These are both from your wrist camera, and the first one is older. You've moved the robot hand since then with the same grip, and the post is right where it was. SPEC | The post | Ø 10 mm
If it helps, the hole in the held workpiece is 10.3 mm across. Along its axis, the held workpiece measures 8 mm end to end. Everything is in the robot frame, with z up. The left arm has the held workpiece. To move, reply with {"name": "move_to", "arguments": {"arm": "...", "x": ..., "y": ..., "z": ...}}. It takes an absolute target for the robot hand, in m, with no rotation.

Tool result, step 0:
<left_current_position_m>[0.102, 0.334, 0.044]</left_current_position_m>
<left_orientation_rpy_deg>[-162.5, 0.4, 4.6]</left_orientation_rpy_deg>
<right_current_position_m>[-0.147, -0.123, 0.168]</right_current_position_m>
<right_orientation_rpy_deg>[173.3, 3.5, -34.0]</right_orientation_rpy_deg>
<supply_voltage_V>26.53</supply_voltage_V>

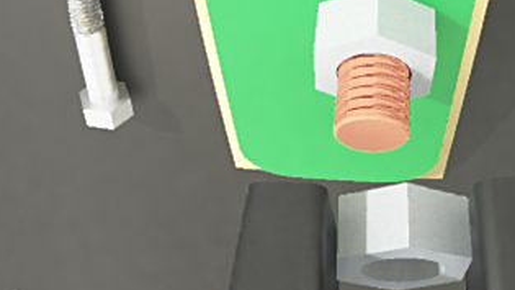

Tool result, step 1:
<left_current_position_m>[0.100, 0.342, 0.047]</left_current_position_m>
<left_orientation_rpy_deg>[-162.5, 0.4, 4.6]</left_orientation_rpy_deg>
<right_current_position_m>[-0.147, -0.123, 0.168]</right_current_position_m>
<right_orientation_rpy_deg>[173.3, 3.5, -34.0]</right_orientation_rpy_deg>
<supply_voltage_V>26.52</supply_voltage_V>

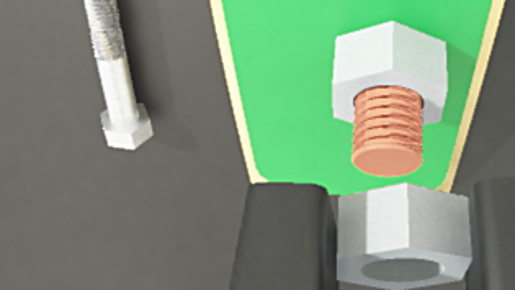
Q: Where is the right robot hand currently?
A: [-0.147, -0.123, 0.168]
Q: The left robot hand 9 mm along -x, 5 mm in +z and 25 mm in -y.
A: {"name": "move_to", "arguments": {"arm": "left", "x": 0.091, "y": 0.317, "z": 0.052}}
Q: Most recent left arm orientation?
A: [-162.5, 0.4, 4.6]
